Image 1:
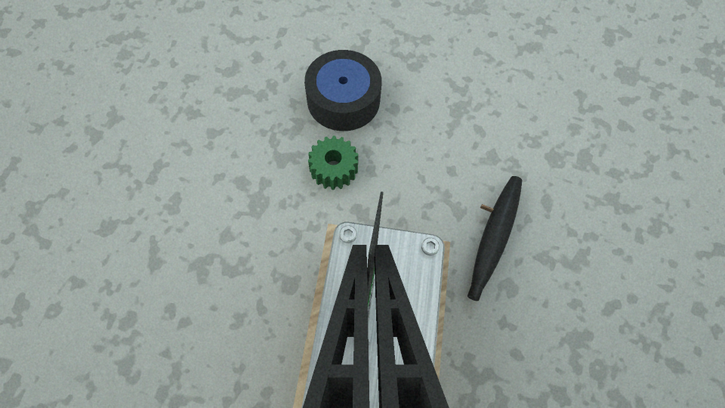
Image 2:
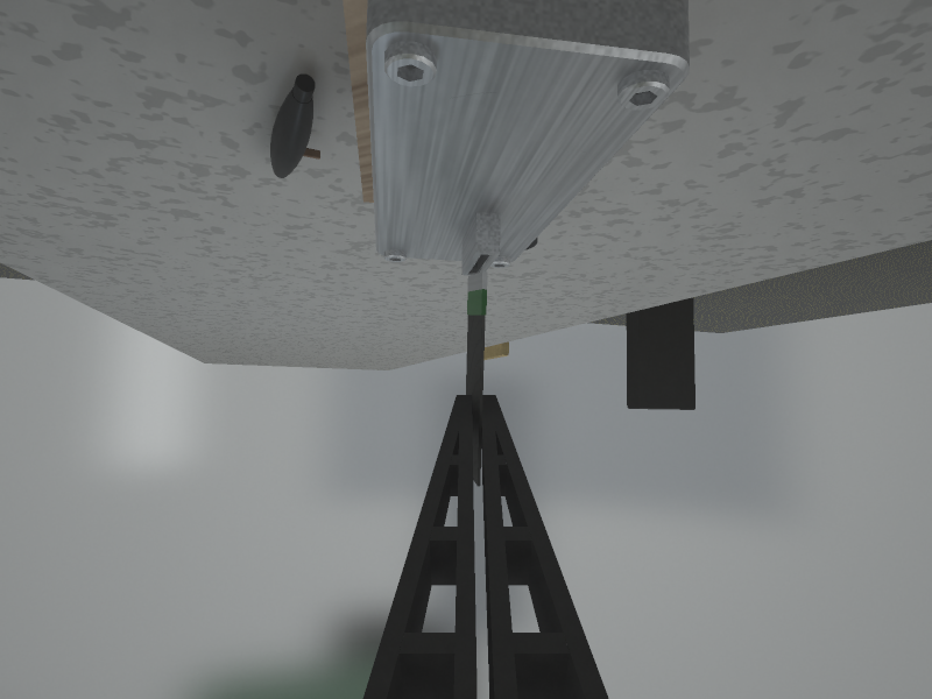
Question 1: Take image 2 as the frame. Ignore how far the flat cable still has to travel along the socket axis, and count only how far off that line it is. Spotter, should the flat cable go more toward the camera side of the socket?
Yes
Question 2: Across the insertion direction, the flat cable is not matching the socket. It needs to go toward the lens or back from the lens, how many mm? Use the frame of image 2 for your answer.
Toward the lens, 2.0 mm.
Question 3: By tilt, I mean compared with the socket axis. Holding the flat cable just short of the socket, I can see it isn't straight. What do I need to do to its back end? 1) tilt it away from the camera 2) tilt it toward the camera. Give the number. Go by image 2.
2
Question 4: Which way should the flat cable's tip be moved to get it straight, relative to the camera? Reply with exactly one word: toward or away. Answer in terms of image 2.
away
